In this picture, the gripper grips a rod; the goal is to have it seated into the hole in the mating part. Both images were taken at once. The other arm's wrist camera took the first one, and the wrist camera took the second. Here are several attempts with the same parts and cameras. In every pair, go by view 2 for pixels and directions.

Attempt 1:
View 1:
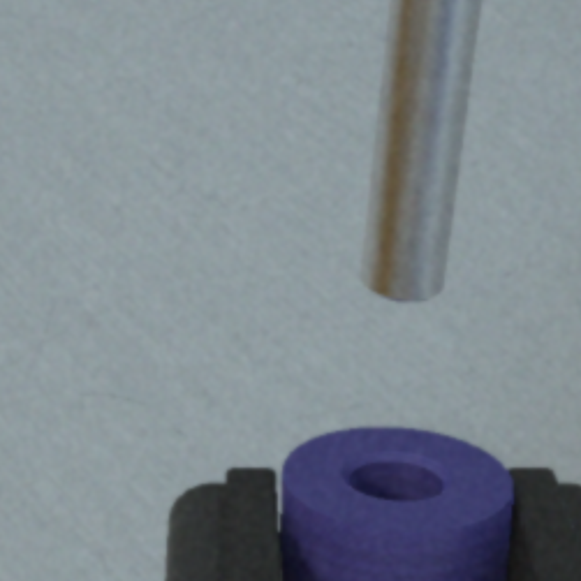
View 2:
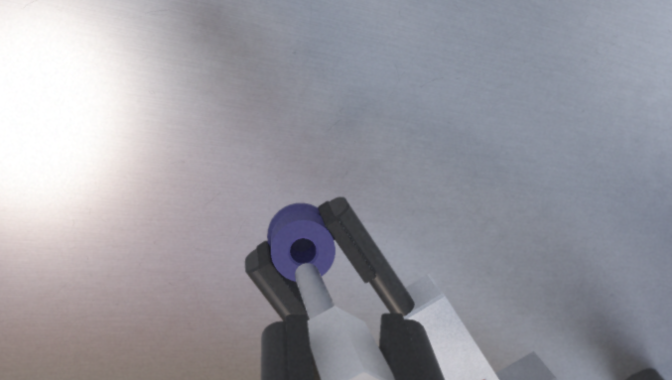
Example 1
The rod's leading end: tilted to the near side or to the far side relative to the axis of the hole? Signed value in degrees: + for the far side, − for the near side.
-5

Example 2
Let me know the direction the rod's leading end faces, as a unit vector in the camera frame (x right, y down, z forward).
[-0.10, -0.26, 0.96]

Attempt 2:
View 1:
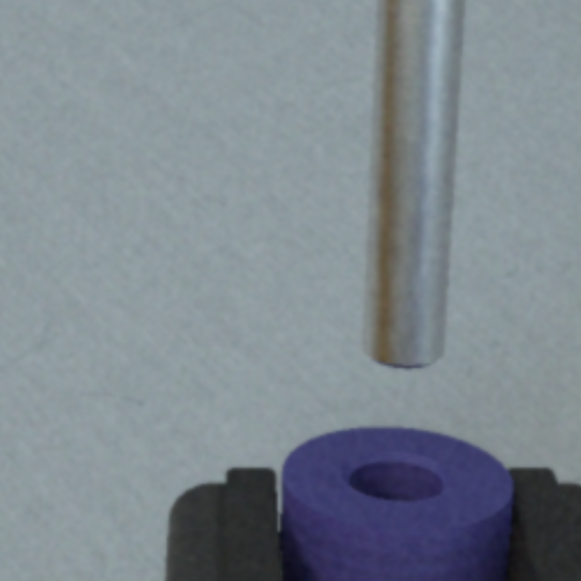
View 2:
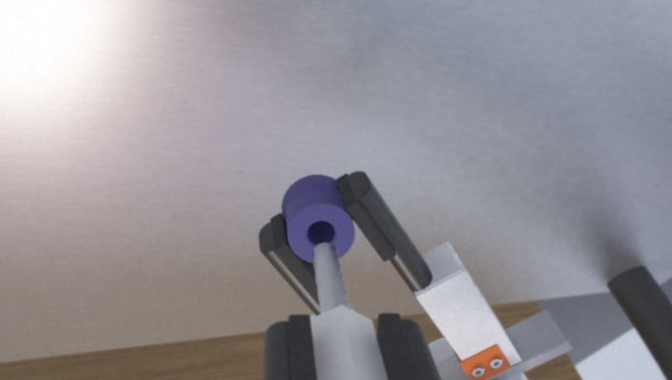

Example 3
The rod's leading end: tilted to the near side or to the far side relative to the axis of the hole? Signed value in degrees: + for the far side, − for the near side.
0

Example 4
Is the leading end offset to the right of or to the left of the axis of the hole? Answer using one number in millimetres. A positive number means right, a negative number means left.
0

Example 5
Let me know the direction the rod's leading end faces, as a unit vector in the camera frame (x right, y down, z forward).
[0.00, -0.40, 0.91]

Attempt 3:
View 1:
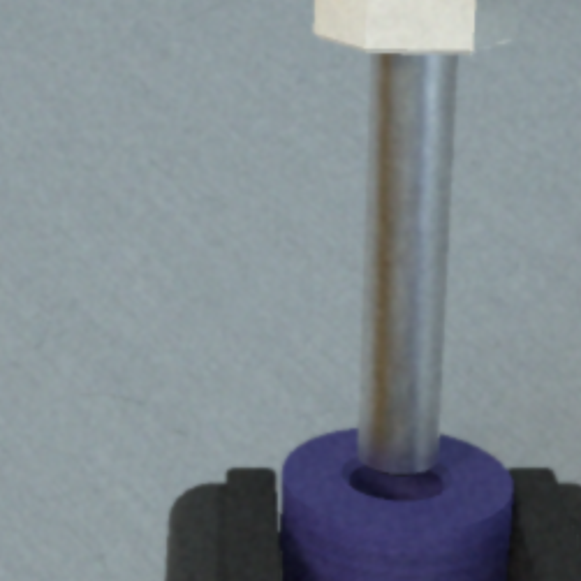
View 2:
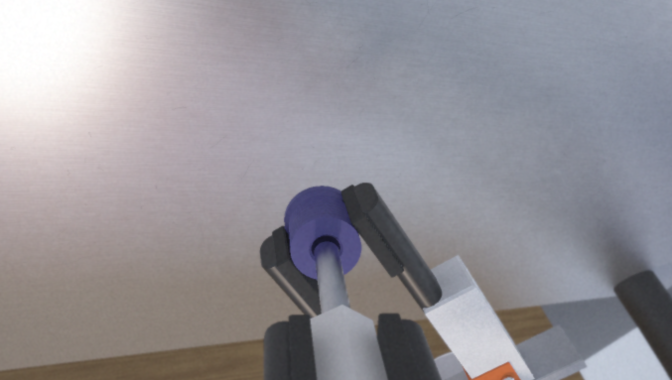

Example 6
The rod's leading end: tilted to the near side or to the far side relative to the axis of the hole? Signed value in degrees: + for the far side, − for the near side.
0

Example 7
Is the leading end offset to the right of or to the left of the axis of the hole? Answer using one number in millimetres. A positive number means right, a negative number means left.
0

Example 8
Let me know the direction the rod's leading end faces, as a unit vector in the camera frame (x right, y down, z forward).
[0.00, -0.41, 0.91]
